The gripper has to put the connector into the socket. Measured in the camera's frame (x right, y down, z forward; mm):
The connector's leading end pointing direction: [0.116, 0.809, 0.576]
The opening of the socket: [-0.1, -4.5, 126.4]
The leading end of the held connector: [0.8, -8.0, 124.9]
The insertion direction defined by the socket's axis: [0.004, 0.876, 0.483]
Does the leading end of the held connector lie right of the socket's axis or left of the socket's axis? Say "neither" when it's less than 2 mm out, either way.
neither
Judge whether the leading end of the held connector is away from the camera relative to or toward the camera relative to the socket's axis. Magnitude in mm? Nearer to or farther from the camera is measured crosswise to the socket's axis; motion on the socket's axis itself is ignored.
away, 0.4 mm
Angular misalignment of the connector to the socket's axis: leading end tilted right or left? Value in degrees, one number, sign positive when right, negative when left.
6
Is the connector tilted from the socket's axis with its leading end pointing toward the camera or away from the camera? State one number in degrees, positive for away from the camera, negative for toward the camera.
7
